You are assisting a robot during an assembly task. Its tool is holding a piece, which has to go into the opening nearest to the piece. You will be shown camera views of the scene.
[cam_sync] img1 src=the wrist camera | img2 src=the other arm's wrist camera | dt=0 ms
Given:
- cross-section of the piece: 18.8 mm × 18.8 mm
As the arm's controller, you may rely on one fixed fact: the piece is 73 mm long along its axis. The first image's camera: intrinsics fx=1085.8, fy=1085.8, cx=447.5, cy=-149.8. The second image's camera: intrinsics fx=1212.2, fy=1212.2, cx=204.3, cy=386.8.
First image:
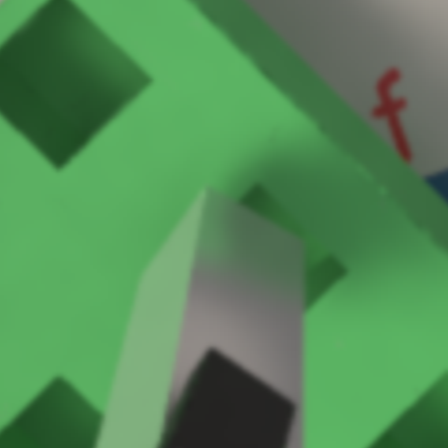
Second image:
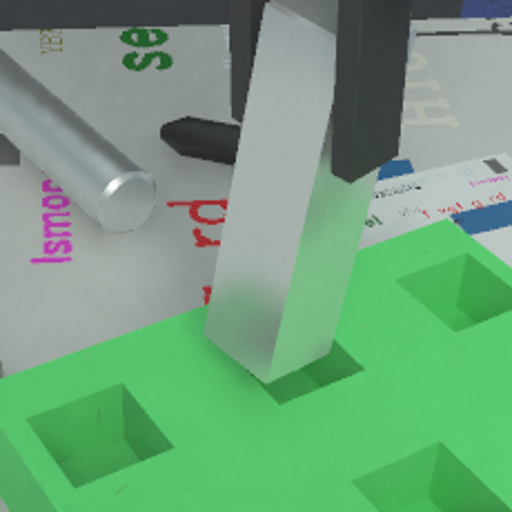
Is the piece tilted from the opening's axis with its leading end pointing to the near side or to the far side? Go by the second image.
near side

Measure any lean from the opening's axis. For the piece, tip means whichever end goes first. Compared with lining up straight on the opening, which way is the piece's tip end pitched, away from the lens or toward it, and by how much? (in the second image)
Toward the lens, 3.3°

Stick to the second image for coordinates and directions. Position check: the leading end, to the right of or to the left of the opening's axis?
left

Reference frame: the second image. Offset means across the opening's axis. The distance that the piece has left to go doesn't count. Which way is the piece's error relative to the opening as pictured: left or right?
Left

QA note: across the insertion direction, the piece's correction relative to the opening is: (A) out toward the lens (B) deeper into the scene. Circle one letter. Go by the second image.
B

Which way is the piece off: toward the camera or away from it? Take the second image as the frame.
Toward the camera, 4.1 mm.

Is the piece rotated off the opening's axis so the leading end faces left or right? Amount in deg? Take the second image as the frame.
6.9 deg left

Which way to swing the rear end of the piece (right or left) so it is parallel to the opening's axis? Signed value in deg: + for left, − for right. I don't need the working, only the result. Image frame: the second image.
6.9

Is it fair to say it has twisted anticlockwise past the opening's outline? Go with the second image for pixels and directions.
Yes

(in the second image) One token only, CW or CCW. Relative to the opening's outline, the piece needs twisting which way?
CW
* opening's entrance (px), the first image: [257, 272]
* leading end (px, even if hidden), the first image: [223, 255]
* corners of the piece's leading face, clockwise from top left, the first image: [208, 188], [297, 239], [237, 321], [148, 272]
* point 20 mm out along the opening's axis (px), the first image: [241, 330]
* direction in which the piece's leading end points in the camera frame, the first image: [-0.13, -0.17, 0.98]
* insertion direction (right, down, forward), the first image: [-0.06, -0.06, 1.00]
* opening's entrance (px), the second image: [293, 357]
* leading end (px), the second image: [265, 347]
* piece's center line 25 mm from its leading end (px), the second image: [288, 246]
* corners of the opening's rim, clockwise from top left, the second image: [222, 344], [306, 313], [365, 369], [279, 405]
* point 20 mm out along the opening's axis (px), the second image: [300, 282]
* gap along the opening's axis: 5.6 mm
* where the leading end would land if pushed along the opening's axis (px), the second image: [264, 367]
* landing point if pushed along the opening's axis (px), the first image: [228, 241]

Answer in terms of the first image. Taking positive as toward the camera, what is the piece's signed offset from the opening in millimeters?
+3.8 mm

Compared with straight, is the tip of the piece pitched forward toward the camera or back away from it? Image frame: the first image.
The tip is pitched forward toward the camera.
